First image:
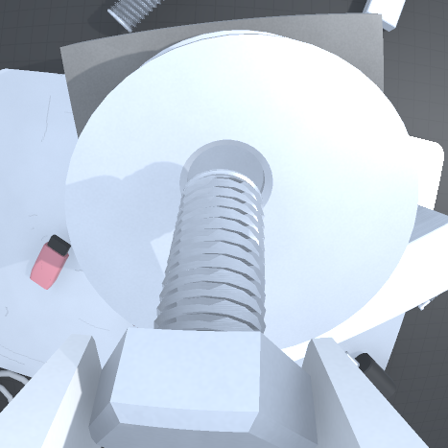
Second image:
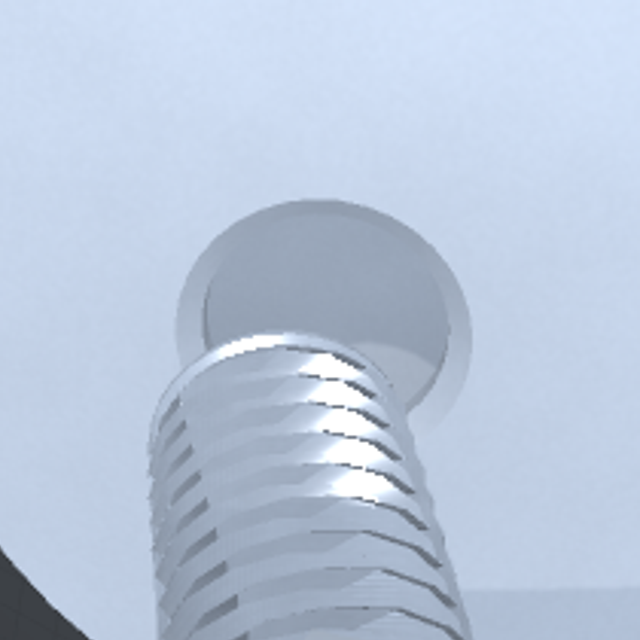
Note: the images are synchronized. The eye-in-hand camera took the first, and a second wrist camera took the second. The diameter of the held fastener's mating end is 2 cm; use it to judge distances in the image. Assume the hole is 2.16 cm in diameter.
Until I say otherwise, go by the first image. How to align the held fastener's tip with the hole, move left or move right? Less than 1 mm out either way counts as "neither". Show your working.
Tip at (222, 200), hole at (226, 184)
Gap along the axis ≈ 13.9 mm
Pushed straight in, it lands at (220, 177)
Its miss has a component of 5.4 px left
Scale that way ≈ 3.69 px/mm
Offset = 5.4 / 3.69 = 1.5 mm
Answer: Right

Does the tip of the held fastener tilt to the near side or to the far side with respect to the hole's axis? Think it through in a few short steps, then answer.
Tip at (222, 200)
50 mm back along its center line: (201, 402)
If it were straight, that would be at (235, 360)
The difference has a component of 47.9 px to the far side
At about 4.11 px/mm, that's 47.9 / 4.11 = 11.7 mm
Its rear end leans asin(11.7 / 50) = 14° that way, so its tip points to the near side
Answer: Near side

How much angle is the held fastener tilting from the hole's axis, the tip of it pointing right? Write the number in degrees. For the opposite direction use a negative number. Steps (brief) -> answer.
Tip at (222, 200)
50 mm back along its center line: (201, 402)
If it were straight, that would be at (235, 360)
The difference has a component of 41.4 px left
At about 6.83 px/mm, that's 41.4 / 6.83 = 6.1 mm
Its rear end leans asin(6.1 / 50) = 7° that way, so its tip points right
Answer: 7

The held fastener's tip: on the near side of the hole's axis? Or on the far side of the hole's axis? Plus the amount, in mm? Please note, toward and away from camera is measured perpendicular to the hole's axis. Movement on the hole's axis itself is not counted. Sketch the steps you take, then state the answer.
The first image: tip at (222, 200), hole at (226, 184)
The second image: tip at (276, 432), hole at (322, 341)
Let g be the gap along the axis, d the offset away from the first image's camera, and s the offset to the right in the first image
s ≈ -1.5 mm
In the first image it looks 3.6 mm out along the axis: 0.4 g + 0.92 d + 0.02 s = 3.6
In the second image it looks 7.5 mm out along the axis: 0.43 g - 0.08 d - 0.9 s = 7.5
Solving: g = 13.9 mm, d = -2.1 mm
Answer: Near side, 2.1 mm
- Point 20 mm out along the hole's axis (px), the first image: (230, 219)
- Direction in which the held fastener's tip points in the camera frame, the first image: [0.09, -0.62, 0.78]
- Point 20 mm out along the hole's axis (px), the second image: (297, 459)
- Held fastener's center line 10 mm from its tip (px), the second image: (290, 518)
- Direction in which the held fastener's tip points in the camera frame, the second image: [-0.18, -0.56, 0.81]
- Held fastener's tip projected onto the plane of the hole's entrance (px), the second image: (295, 353)

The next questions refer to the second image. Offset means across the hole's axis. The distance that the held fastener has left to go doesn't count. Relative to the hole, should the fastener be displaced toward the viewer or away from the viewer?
Toward the viewer

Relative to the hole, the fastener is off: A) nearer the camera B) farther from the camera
B
